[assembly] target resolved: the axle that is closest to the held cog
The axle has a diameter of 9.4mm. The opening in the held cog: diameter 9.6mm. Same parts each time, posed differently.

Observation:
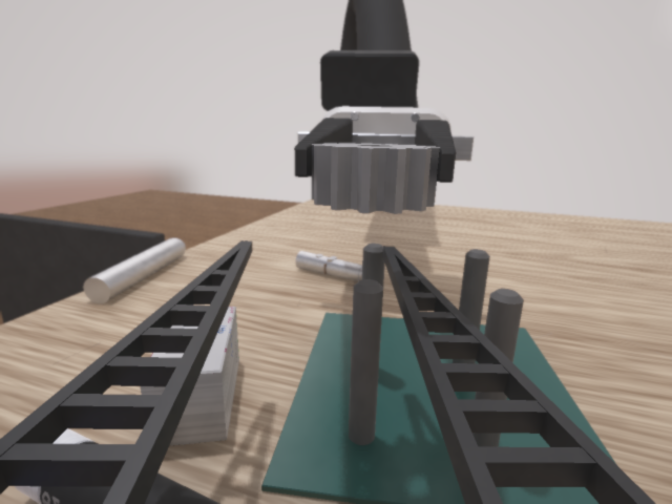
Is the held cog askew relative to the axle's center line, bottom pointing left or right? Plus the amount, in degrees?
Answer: 0°
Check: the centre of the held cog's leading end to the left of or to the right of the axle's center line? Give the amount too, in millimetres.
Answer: 0 mm

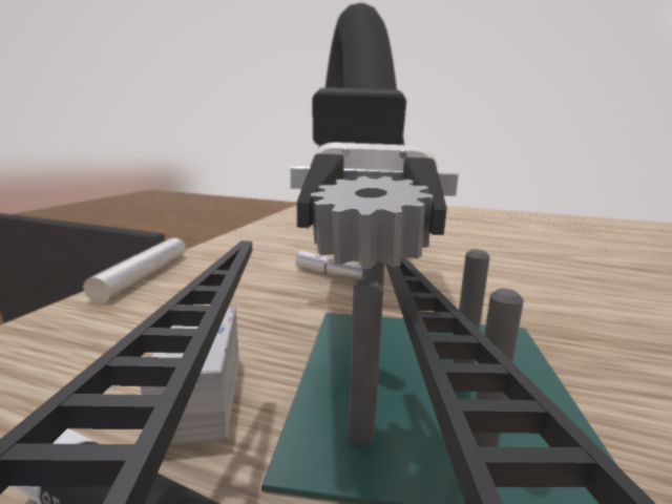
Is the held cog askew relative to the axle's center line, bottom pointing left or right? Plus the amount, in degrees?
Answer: Right, 3°
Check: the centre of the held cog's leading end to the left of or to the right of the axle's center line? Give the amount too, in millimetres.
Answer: 0 mm
